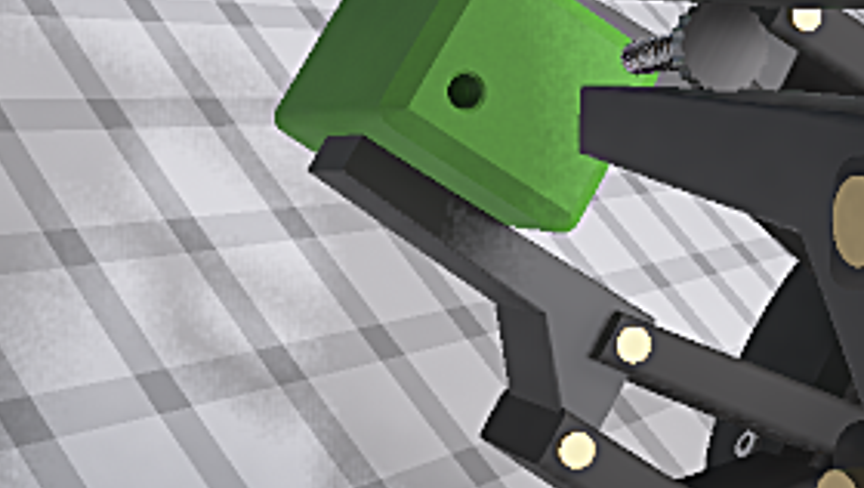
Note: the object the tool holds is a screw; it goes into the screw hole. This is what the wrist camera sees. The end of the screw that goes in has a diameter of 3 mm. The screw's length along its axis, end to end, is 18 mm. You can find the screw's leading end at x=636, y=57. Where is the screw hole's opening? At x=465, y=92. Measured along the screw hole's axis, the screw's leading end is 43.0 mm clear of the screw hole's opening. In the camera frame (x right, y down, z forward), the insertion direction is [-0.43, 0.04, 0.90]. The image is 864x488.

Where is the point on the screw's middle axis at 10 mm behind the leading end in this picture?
x=681, y=51
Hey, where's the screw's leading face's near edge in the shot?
x=620, y=59
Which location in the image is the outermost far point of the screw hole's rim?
x=482, y=90
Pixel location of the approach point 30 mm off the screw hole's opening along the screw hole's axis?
x=574, y=80
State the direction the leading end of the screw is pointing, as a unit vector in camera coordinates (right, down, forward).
[-0.35, 0.04, 0.93]
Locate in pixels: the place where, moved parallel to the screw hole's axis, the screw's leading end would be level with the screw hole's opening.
x=466, y=78
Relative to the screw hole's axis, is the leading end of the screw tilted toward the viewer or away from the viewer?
away
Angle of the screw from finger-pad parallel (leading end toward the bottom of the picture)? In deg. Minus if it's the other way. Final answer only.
4.2
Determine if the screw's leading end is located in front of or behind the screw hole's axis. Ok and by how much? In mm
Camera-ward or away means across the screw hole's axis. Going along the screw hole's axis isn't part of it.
behind, 0.2 mm
